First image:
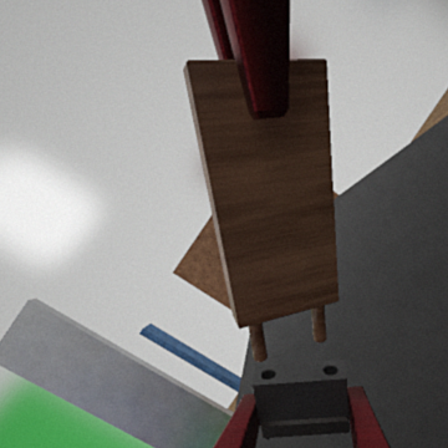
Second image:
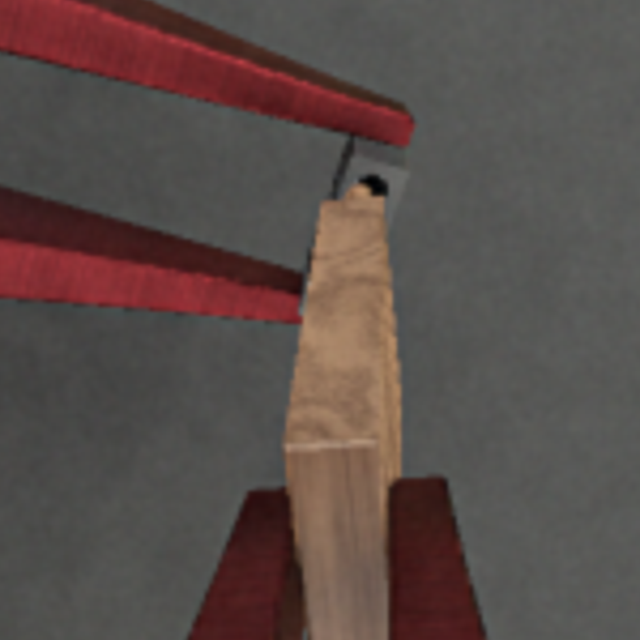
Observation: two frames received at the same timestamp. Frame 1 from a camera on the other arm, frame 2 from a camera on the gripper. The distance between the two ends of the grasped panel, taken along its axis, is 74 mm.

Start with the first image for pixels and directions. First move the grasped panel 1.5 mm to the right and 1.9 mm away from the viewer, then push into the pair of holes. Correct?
No. That move goes the wrong way. Twist the grasped panel 23 deg clockwise, as seen from its back end. Move the grasped panel 1.5 mm to the right and 1.9 mm toward the viewer. Then push it straight in.
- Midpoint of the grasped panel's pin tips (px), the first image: [291, 349]
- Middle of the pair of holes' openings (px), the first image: [299, 371]
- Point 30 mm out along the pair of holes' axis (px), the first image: [288, 283]
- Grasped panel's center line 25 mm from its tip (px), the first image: [282, 273]
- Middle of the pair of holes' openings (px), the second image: [352, 244]
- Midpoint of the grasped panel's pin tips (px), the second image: [364, 256]
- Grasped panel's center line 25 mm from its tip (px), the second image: [360, 334]
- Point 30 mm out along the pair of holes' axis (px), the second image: [345, 332]
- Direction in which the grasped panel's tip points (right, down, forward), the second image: [0.01, -0.30, 0.96]
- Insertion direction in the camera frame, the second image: [0.00, -0.29, 0.96]
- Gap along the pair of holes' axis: 7.4 mm
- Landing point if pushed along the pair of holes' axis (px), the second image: [365, 238]
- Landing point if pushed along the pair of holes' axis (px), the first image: [294, 368]
